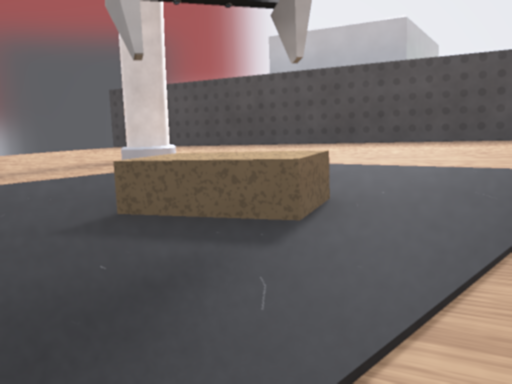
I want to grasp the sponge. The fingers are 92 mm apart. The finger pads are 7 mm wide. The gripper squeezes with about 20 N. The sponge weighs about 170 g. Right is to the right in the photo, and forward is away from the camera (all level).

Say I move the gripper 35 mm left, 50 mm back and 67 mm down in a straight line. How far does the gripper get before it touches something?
About 74 mm
